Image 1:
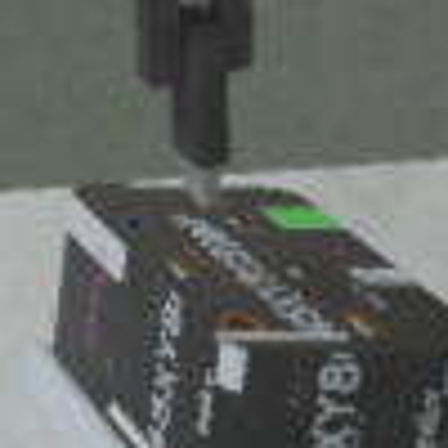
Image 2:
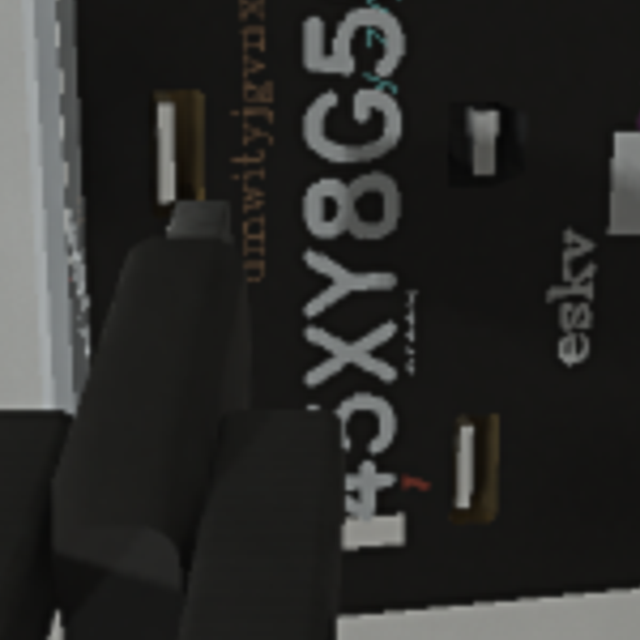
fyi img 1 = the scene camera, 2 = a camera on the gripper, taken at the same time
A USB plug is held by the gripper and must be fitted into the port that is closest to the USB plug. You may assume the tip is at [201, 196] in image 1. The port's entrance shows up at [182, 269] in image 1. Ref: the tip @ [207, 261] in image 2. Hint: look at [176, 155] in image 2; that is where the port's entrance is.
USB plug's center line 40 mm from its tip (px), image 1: [197, 49]
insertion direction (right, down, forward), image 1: [-0.09, 0.98, 0.20]
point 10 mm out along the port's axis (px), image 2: [188, 180]
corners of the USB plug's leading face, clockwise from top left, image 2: [176, 198], [229, 198], [237, 321], [186, 321]
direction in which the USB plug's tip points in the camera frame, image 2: [0.00, -0.49, 0.87]
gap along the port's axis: 20.5 mm
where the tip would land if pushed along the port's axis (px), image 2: [181, 200]
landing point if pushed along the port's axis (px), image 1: [191, 275]
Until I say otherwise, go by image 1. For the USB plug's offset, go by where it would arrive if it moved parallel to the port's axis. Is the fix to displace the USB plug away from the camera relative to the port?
Yes
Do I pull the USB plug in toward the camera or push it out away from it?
Push it out away from the camera, 3.9 mm.
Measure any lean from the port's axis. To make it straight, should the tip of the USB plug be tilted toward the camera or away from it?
The tip should be tilted 15° toward the camera.
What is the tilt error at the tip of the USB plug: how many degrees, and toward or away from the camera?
15° away from the camera
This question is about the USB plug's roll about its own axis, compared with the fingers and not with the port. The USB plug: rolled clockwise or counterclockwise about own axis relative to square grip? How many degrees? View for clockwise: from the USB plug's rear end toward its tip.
0°
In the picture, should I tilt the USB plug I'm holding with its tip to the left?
Yes
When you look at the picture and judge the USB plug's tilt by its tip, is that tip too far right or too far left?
The tip is too far right.
